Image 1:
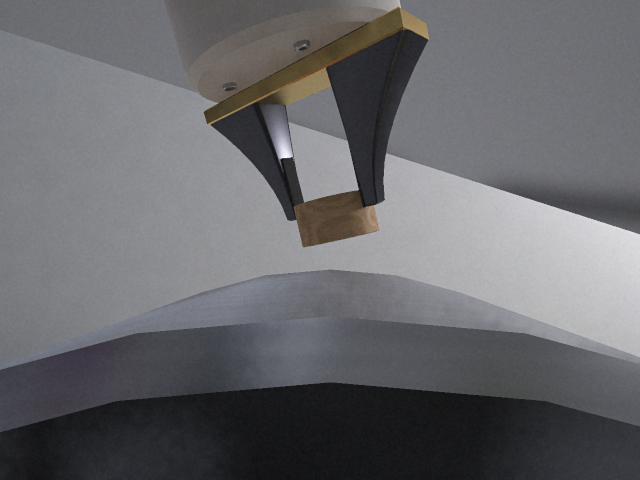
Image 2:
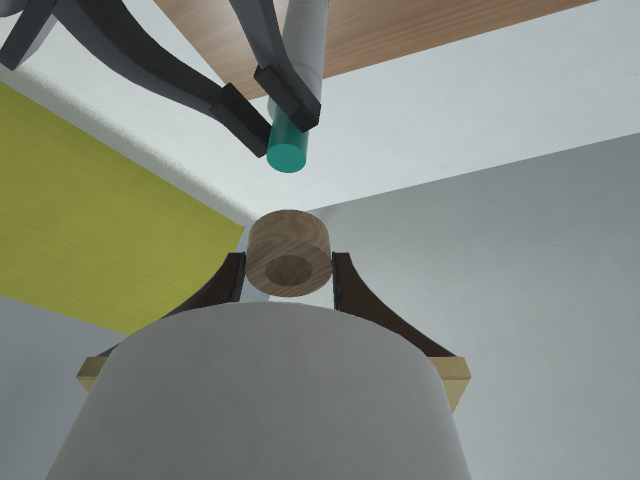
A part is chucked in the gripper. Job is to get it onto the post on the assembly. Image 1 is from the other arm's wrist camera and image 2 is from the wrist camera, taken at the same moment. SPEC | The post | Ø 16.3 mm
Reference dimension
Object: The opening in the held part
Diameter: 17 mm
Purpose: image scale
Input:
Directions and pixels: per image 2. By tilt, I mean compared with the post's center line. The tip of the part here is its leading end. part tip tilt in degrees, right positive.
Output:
-5

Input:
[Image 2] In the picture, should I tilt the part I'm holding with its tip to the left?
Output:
No

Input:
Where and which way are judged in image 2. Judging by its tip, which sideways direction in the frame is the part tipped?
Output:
Left

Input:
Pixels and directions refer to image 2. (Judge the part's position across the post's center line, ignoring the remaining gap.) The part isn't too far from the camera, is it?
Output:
Yes, it is.

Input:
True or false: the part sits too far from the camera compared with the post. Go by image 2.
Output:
True

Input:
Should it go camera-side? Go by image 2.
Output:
Yes.

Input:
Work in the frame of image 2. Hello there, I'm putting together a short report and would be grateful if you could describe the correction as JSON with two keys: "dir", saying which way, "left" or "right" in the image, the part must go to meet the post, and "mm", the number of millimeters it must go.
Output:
{"dir": "left", "mm": 5}

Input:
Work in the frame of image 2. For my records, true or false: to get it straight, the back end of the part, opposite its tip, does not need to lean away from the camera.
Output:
False

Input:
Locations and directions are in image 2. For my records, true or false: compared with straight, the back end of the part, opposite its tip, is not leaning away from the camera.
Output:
True

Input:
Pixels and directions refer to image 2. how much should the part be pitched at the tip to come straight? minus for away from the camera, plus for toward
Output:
+13°
